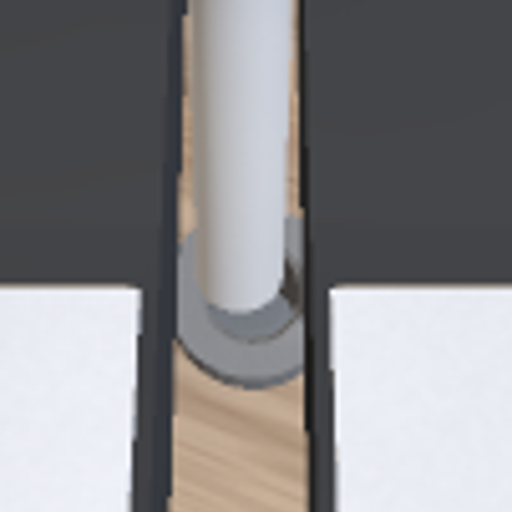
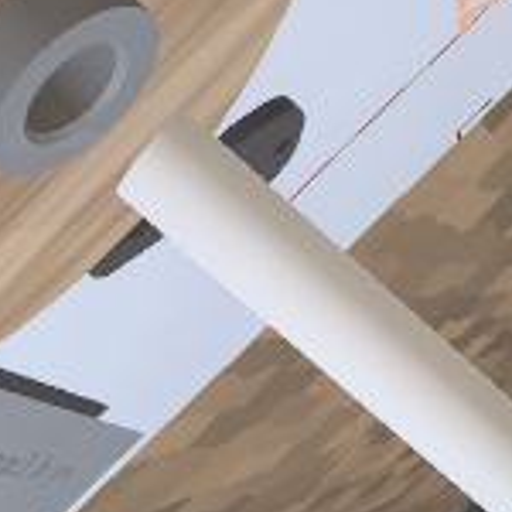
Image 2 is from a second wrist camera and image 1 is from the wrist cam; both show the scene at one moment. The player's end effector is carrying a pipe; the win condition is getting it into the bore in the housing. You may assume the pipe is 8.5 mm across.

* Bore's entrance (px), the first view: (253, 289)
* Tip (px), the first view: (239, 272)
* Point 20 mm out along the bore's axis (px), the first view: (252, 236)
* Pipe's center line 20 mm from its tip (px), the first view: (239, 155)
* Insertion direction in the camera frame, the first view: [0.01, 0.49, 0.87]
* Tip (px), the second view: (151, 152)
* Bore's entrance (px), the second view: (77, 94)
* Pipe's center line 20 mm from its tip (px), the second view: (344, 320)
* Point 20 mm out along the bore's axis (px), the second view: (248, 274)
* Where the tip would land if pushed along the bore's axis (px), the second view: (84, 81)
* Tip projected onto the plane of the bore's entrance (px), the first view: (240, 291)
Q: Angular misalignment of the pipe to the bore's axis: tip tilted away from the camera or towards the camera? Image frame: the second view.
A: Towards
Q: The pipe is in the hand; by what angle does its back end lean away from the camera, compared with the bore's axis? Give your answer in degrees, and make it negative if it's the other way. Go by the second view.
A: 15
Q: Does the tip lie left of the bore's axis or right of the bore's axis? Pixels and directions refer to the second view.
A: Right
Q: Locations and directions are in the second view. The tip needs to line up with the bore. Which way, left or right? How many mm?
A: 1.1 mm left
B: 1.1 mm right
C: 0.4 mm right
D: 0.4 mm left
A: A
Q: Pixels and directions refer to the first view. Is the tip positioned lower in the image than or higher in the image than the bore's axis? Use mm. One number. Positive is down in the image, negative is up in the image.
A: 0.2
